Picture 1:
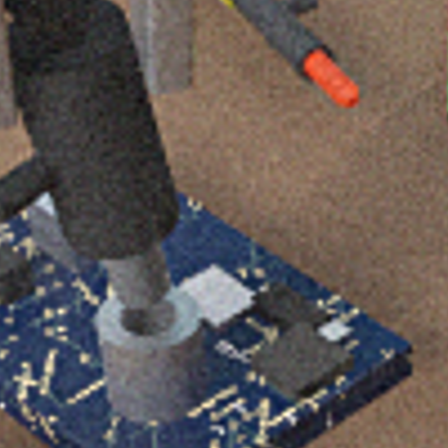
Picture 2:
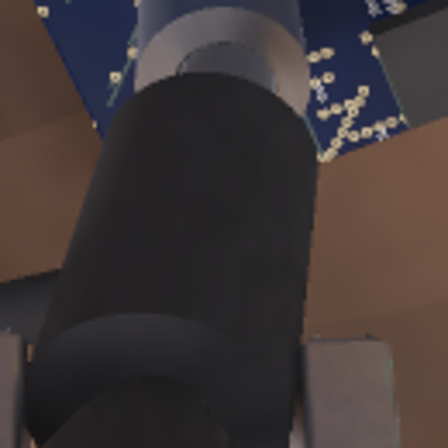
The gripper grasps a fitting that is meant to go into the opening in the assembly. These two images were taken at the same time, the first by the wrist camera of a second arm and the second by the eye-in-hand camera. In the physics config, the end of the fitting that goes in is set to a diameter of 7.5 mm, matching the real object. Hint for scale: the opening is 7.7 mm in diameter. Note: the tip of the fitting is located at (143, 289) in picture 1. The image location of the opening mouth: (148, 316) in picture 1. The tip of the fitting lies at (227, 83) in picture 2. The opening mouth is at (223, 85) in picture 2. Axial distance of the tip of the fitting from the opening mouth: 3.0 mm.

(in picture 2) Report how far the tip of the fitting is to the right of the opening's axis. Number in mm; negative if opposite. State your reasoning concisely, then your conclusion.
Tip at (227, 83), opening at (223, 85)
Gap along the axis ≈ 3.0 mm
Pushed straight in, it lands at (226, 65)
Its miss has a component of 4.5 px to the right
Scale that way ≈ 12.99 px/mm
Offset = 4.5 / 12.99 = 0.3 mm
Answer: +0.3

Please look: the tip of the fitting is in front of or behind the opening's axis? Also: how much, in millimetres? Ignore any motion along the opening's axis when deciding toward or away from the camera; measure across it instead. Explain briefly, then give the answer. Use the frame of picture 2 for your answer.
Picture 2: tip at (227, 83), opening at (223, 85)
Picture 1: tip at (143, 289), opening at (148, 316)
Let g be the gap along the axis, d the offset away from picture 2's camera, and s the offset to the right in picture 2
s ≈ 0.3 mm
In picture 2 it looks -0.1 mm out along the axis: 0.47 g + 0.88 d = -0.1
In picture 1 it looks 3.5 mm out along the axis: 0.77 g - 0.61 d + 0.18 s = 3.5
Solving: g = 3.1 mm, d = -1.8 mm
Answer: 1.8 mm in front

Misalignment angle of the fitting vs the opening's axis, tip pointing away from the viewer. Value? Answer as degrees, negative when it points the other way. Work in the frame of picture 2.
0

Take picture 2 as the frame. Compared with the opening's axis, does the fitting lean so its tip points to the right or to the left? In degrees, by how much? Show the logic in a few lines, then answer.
Tip at (227, 83)
30 mm back along its center line: (176, 322)
If it were straight, that would be at (245, 317)
The difference has a component of 69.4 px to the left
At about 16.96 px/mm, that's 69.4 / 16.96 = 4.1 mm
Its rear end leans asin(4.1 / 30) = 8° that way, so its tip points to the right
Answer: 8 degrees right
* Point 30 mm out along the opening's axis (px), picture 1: (121, 118)
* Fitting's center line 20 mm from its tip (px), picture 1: (105, 167)
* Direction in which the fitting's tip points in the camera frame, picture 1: [0.12, 0.61, 0.78]
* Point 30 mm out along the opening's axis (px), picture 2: (239, 312)
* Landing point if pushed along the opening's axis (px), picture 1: (146, 307)
